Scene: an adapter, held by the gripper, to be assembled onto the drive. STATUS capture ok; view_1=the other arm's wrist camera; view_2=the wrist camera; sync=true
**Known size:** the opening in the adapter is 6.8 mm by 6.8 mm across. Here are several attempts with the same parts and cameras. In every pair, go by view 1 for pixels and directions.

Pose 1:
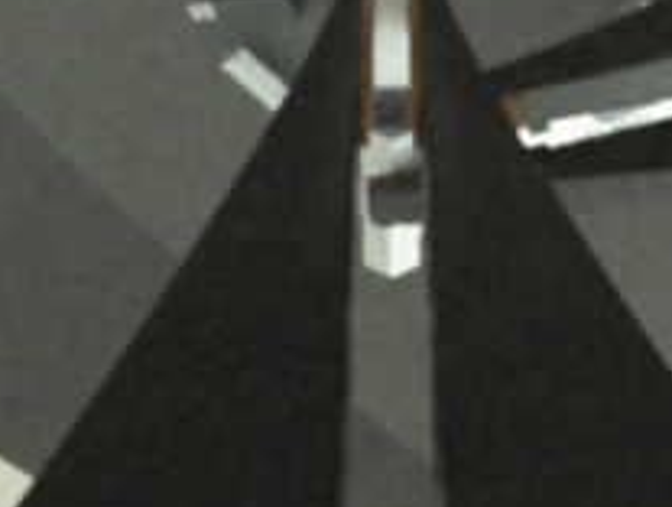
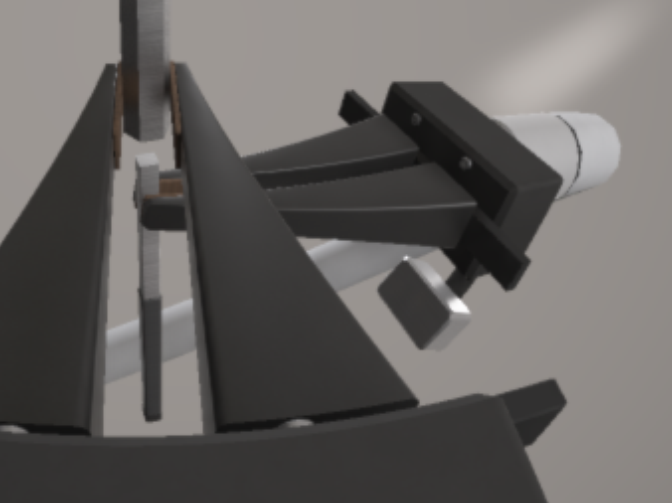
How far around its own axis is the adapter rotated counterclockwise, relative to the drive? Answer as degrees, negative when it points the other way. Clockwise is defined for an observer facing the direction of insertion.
0.0
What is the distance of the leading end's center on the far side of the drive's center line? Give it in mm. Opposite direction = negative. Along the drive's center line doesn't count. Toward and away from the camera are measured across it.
0.0
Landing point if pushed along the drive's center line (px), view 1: x=391, y=74

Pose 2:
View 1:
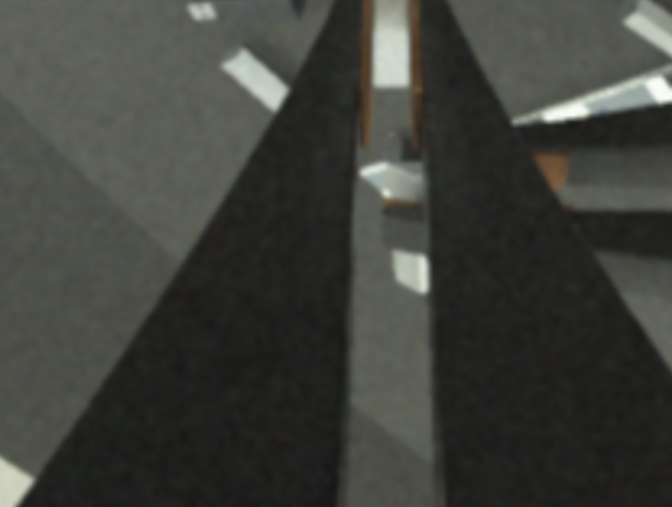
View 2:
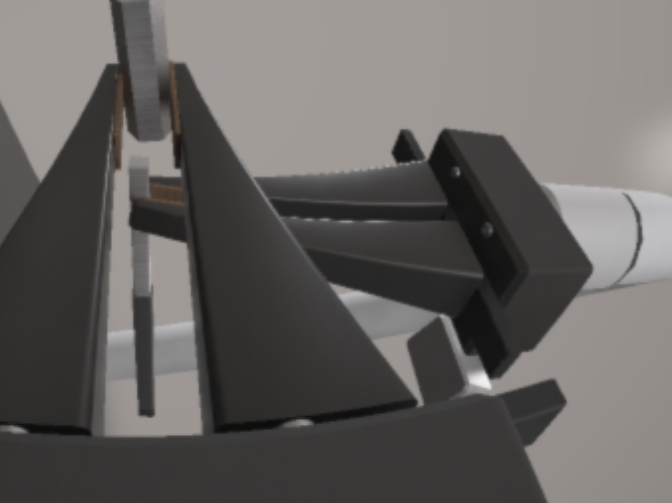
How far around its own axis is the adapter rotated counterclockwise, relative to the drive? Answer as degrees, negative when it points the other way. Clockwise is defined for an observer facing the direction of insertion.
4.0
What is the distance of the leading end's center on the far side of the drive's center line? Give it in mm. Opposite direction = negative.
-4.3
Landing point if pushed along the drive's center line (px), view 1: x=417, y=90

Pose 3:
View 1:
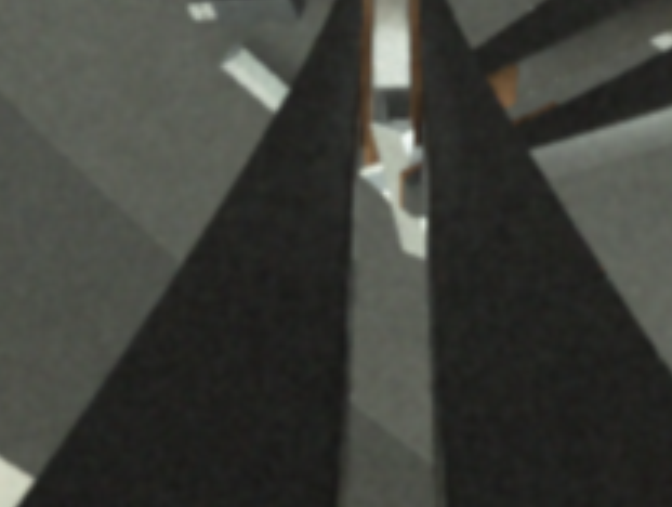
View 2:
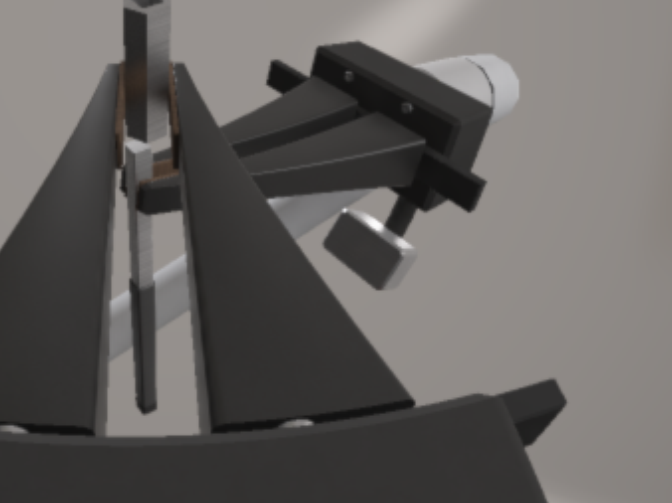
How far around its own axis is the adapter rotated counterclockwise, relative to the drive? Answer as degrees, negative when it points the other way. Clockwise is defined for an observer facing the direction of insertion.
0.7
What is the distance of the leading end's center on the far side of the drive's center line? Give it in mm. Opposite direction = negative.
-1.7
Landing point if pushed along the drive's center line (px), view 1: x=403, y=80

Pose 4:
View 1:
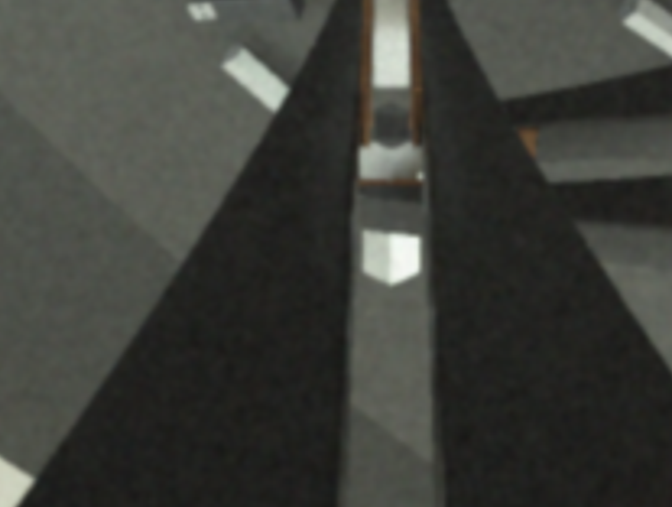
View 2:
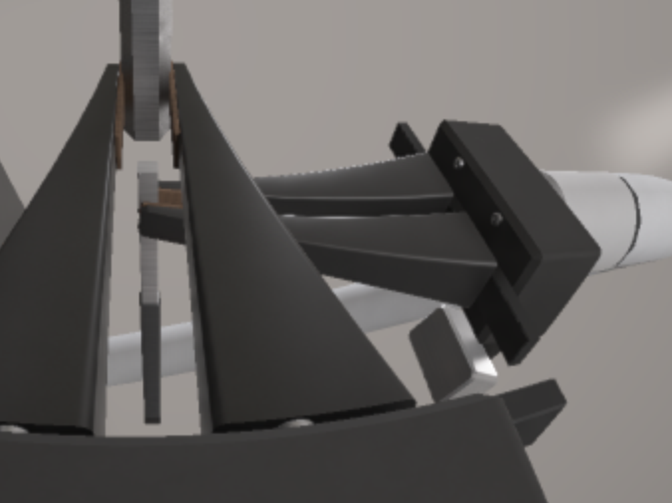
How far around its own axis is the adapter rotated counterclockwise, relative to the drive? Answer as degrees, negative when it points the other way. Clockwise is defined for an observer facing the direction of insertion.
0.0
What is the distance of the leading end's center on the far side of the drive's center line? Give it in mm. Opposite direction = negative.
0.0
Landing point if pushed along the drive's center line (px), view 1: x=391, y=74

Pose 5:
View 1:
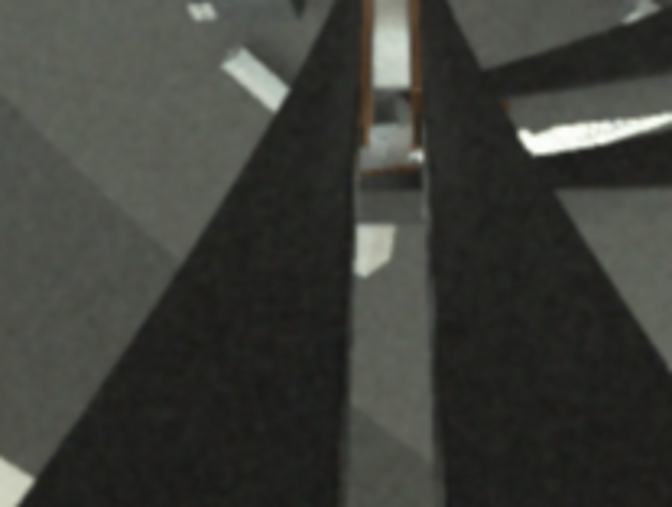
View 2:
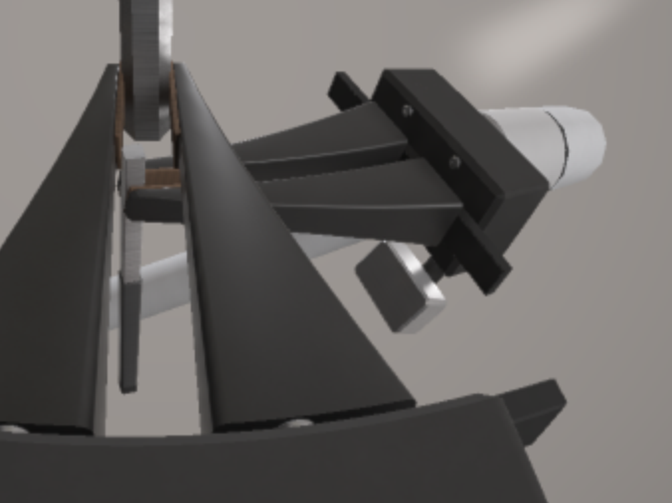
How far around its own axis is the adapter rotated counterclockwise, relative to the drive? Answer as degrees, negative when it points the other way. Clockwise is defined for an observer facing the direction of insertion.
-14.3
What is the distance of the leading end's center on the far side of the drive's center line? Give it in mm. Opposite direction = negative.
-4.6
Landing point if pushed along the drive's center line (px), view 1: x=379, y=91
